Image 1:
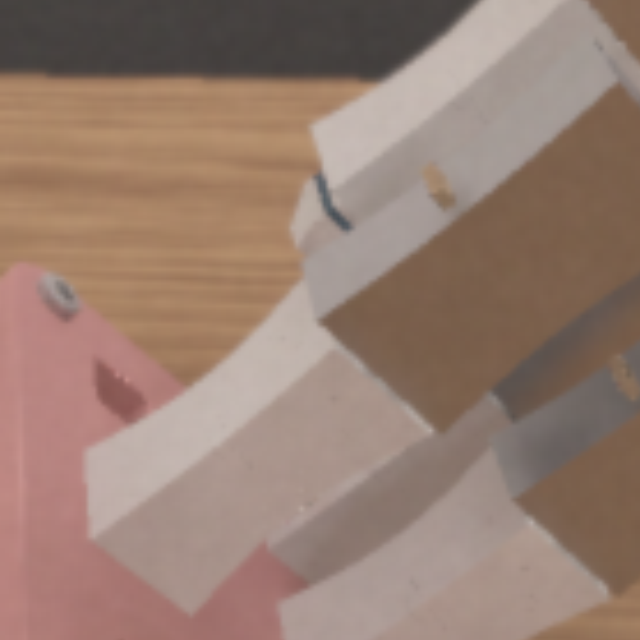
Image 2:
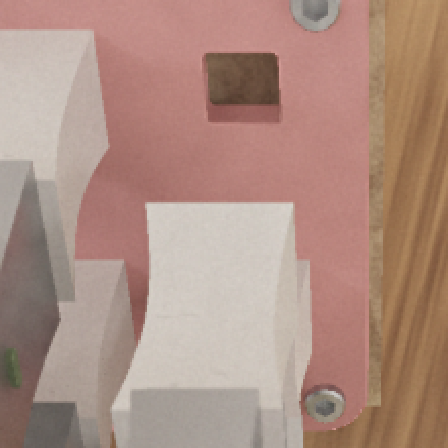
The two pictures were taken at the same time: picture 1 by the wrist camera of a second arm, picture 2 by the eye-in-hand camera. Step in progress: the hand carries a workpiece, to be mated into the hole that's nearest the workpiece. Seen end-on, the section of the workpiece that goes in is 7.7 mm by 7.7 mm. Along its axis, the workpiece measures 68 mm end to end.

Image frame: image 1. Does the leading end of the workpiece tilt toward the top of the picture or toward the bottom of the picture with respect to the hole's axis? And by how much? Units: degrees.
0°
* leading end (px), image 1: (305, 248)
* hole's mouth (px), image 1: (123, 399)
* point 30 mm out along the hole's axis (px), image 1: (344, 219)
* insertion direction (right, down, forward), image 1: [-0.75, 0.59, 0.29]
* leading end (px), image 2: (229, 220)
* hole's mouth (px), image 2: (241, 89)
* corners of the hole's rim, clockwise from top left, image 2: (201, 53), (277, 53), (280, 124), (207, 124)
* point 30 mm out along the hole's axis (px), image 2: (224, 250)
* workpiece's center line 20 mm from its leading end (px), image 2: (216, 348)
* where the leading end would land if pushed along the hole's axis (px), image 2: (243, 88)
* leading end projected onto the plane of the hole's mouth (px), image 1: (122, 397)
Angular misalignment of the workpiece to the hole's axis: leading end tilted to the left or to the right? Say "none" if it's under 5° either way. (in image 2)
none
